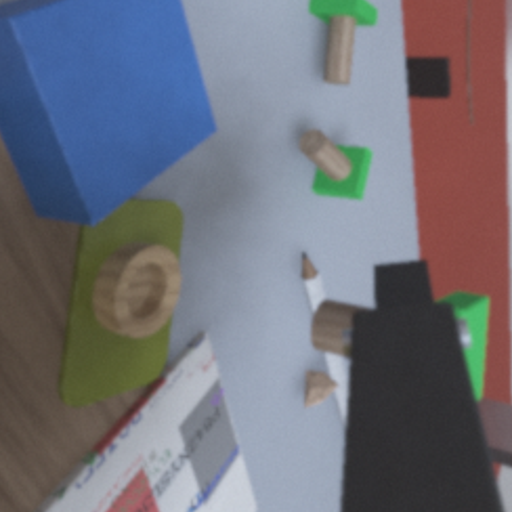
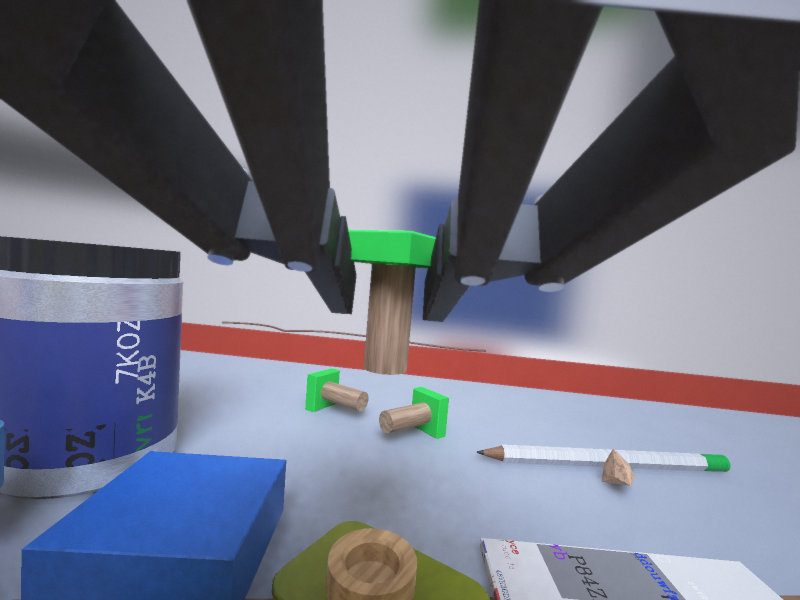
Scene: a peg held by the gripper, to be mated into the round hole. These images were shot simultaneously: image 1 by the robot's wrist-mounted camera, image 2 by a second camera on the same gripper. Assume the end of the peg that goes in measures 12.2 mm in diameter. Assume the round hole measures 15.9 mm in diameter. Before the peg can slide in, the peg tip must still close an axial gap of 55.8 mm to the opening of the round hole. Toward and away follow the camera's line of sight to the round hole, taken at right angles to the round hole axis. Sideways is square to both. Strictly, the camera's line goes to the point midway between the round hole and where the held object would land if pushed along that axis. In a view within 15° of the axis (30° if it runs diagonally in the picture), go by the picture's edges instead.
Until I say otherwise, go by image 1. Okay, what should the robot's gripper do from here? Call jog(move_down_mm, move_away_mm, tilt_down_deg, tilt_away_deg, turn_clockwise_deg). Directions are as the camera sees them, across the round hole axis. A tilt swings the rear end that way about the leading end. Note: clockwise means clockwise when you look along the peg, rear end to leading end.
jog(1.2, 0.2, 0, 0, 0)

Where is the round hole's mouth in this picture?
[150, 291]

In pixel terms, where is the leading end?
[322, 324]

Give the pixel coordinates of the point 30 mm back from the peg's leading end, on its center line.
[441, 350]

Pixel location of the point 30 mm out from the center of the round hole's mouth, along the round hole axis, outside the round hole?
[235, 310]

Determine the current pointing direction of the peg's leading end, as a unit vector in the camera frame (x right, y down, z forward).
[-0.89, -0.05, 0.45]

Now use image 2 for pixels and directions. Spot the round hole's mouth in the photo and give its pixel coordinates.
[372, 557]

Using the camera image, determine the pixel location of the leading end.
[385, 368]

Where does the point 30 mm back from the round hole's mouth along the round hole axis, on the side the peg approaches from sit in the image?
[381, 458]

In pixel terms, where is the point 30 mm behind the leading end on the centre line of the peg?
[394, 262]

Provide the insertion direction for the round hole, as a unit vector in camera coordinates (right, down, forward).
[-0.08, 0.99, 0.07]

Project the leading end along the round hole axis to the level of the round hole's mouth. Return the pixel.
[369, 555]

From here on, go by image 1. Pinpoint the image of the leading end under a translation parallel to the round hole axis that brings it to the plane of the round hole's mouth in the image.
[151, 286]

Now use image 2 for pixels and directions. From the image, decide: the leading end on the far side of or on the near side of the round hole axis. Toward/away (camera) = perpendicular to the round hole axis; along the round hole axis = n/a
far side

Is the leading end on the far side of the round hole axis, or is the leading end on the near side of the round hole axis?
far side
